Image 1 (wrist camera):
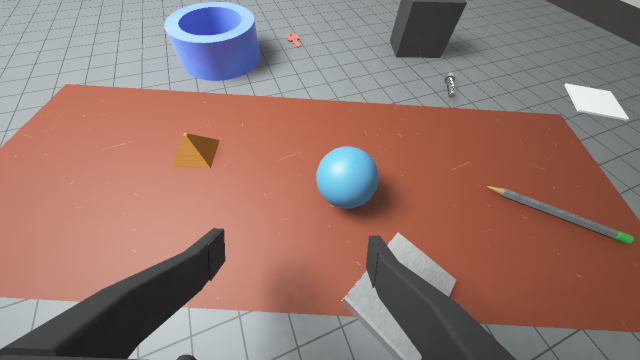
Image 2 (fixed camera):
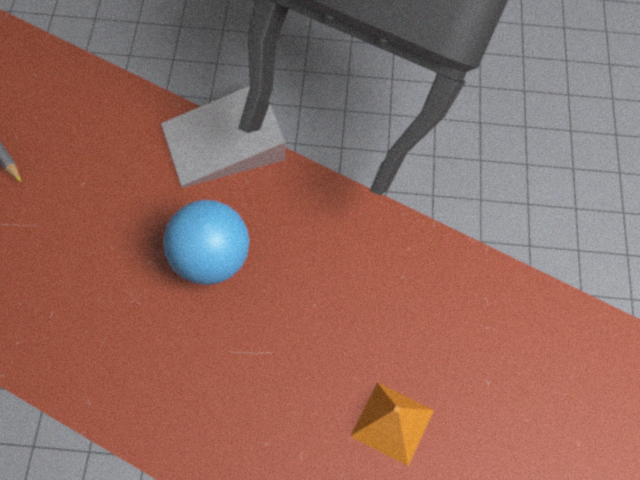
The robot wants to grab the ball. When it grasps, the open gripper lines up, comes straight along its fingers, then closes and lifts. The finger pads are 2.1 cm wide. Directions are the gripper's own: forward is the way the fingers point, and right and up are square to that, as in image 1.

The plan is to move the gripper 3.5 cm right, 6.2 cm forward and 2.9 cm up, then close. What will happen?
It's held firmly, and lifts cleanly.
